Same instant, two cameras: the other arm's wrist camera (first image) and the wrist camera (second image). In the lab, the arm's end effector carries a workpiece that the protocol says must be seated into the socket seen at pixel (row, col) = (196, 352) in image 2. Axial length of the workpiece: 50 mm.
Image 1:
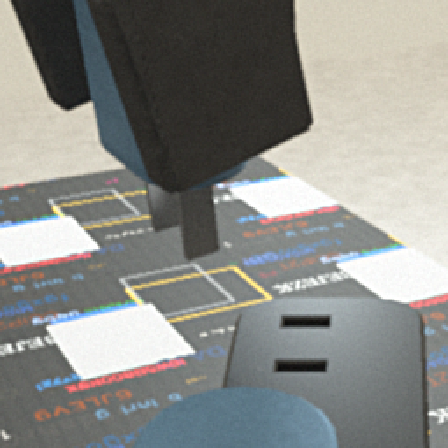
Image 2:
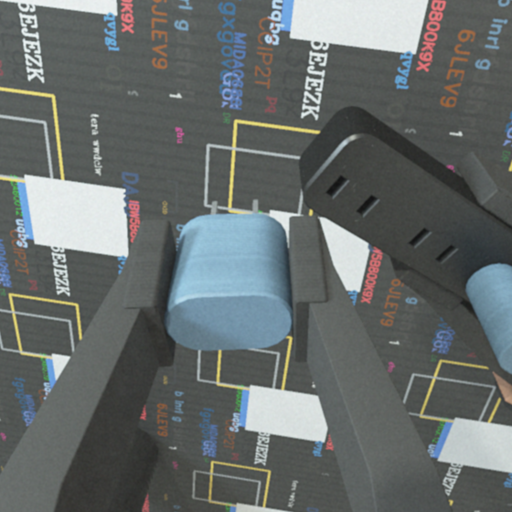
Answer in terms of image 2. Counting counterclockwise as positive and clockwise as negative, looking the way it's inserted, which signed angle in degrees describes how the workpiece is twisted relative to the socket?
36°
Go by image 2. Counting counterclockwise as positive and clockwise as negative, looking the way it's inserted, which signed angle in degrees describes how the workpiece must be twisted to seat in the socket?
-36°
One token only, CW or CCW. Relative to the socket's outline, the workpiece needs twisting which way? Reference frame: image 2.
CW
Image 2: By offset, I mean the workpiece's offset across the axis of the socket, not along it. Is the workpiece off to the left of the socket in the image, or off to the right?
It's off to the left.
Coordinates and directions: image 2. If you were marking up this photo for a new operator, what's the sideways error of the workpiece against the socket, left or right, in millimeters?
Left, 37.2 mm
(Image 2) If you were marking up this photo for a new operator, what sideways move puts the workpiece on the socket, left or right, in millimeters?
Right, 37.2 mm
